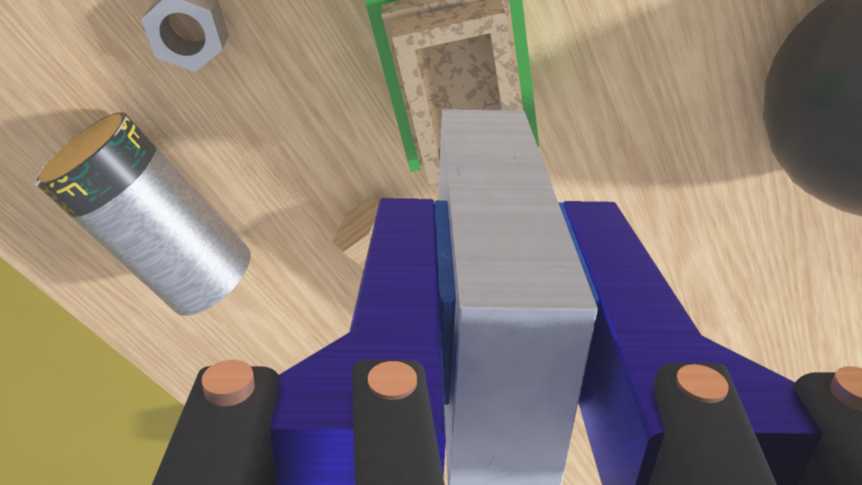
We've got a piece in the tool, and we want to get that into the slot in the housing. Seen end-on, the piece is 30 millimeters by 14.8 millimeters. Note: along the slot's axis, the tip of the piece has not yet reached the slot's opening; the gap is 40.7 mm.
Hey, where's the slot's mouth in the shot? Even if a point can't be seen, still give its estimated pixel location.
(463, 105)
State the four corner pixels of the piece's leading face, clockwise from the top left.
(441, 108), (524, 110), (508, 250), (436, 249)
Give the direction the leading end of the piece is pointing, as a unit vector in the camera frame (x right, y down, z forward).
[-0.01, -0.54, 0.84]
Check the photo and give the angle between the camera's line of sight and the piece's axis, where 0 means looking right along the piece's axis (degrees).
28 degrees
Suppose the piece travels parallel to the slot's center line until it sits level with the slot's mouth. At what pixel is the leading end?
(459, 87)
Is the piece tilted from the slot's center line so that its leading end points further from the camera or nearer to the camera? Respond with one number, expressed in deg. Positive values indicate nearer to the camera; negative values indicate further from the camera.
-7
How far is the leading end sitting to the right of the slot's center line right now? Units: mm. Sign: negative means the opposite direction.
-0.1
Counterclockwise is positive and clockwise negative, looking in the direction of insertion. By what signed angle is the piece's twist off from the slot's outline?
-13°
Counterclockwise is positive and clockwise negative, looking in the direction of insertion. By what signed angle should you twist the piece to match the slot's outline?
+13°
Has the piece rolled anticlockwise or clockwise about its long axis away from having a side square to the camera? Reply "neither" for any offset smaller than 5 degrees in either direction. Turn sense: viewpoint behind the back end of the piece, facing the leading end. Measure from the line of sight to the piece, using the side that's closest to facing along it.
Clockwise
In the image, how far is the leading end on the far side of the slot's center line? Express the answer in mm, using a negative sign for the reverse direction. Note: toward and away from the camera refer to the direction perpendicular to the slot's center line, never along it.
-5.0
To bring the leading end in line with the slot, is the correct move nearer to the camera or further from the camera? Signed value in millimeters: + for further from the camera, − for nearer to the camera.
5.0
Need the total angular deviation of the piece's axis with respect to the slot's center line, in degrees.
7 degrees
